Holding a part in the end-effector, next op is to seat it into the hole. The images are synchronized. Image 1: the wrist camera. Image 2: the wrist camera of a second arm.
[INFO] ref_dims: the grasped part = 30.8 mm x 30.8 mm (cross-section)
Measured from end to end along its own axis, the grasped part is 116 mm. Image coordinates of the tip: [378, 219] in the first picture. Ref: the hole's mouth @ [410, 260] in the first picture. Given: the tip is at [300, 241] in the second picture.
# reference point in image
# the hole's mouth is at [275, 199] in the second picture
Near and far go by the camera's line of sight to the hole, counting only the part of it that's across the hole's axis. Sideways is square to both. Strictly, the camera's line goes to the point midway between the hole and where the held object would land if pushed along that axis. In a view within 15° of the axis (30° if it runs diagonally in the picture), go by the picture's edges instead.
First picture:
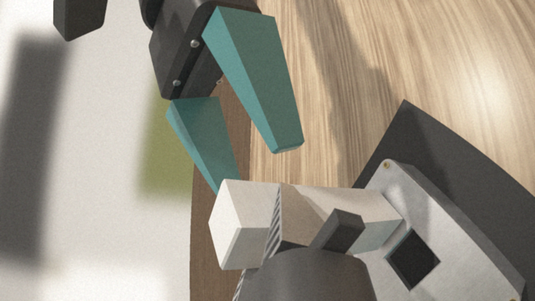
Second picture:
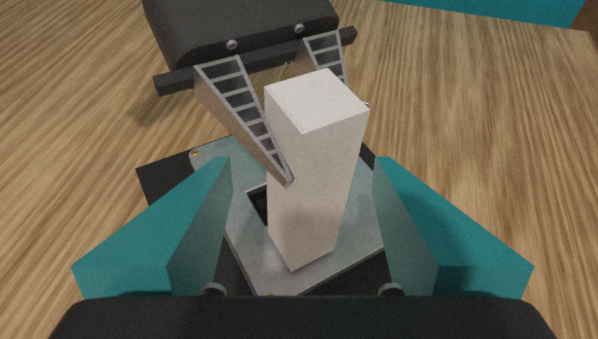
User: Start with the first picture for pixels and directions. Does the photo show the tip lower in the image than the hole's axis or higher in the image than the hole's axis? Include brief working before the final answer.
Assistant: Tip at [378, 219], hole at [410, 260]
Gap along the axis ≈ 2.0 mm
Pushed straight in, it lands at [380, 219]
Its miss has a component of 46.0 px up in the image
Scale that way ≈ 1.42 px/mm
Offset = 46.0 / 1.42 = 32.4 mm
So: higher
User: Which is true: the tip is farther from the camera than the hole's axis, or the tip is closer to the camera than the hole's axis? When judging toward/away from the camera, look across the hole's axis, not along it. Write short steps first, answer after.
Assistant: The first picture: tip at [378, 219], hole at [410, 260]
The second picture: tip at [300, 241], hole at [275, 199]
Let g be the gap along the axis, d the offset away from the first picture's camera, and s the offset downward in the first picture
s ≈ -32.4 mm
In the first picture it looks 13.8 mm out along the axis: 0.5 g + 0.85 d + 0.15 s = 13.8
In the second picture it looks -27.7 mm out along the axis: 0.58 g - 0.13 d + 0.81 s = -27.7
Solving: g = 2.1 mm, d = 20.7 mm
So: farther
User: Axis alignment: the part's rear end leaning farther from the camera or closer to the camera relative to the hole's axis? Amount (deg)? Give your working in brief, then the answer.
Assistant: If it were straight, the part would be seen about 36° from end-on
It's seen about 37° from end-on
Its rear end leans 37 - 36 = 1° farther from the camera, so its tip points closer to the camera
So: farther, 1°
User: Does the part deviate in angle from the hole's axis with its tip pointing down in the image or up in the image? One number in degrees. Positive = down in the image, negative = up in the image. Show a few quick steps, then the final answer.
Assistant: Tip at [378, 219]
50 mm back along its center line: [328, 223]
If it were straight, that would be at [329, 222]
The difference has a component of 0.9 px down in the image
At about 1.66 px/mm, that's 0.9 / 1.66 = 0.5 mm
Its rear end leans asin(0.5 / 50) = 1° that way, so its tip points up in the image
So: -1
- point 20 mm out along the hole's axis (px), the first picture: [394, 265]
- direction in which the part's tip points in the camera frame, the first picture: [0.87, 0.13, 0.47]
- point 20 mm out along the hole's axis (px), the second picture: [274, 181]
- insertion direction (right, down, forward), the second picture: [-0.04, 0.64, 0.77]
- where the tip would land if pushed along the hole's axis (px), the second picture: [300, 243]
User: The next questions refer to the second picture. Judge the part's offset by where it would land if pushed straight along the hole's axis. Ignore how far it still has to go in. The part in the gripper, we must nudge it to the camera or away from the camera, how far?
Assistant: Away from the camera, 34.5 mm.
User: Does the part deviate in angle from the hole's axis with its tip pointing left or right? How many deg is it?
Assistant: left, 1°
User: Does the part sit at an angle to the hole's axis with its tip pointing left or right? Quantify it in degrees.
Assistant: left, 1°
